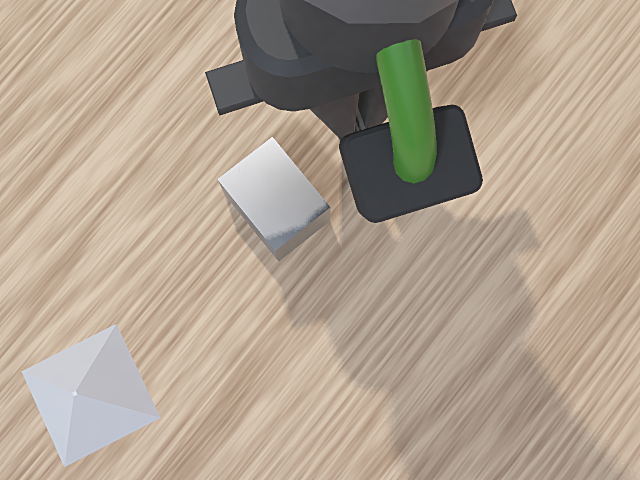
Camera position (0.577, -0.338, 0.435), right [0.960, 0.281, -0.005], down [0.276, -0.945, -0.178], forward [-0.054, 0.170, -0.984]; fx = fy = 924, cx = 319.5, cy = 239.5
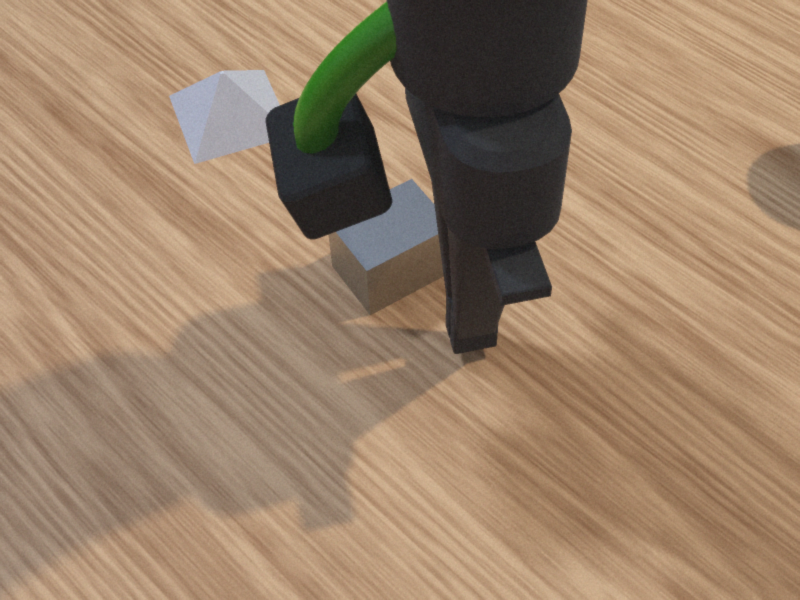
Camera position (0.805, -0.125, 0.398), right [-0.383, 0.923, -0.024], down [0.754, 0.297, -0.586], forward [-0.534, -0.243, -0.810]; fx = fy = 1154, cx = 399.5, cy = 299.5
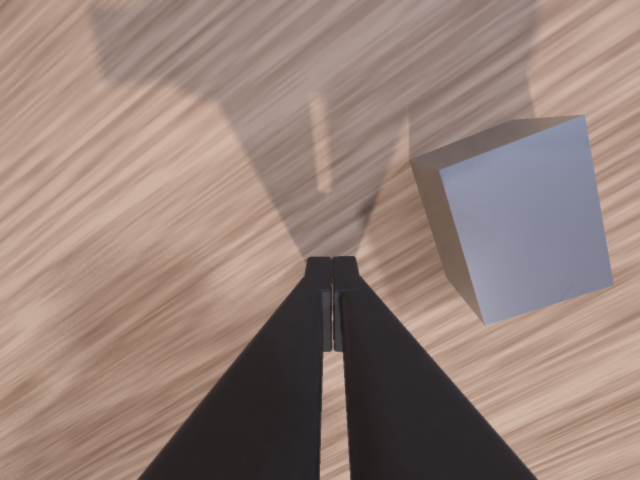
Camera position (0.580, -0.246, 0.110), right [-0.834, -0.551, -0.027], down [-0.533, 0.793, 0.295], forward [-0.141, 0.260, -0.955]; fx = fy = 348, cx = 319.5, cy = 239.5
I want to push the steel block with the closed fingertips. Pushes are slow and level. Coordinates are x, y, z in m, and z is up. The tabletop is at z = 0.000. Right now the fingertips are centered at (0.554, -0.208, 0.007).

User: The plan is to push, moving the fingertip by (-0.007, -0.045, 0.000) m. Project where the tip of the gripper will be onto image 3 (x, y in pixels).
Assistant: (437, 177)

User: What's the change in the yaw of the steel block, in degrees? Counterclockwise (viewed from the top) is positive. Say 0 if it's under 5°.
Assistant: -32

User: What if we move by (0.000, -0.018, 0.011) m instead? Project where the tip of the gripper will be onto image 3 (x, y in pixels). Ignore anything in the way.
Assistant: (369, 248)

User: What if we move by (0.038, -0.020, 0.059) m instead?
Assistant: (181, 198)
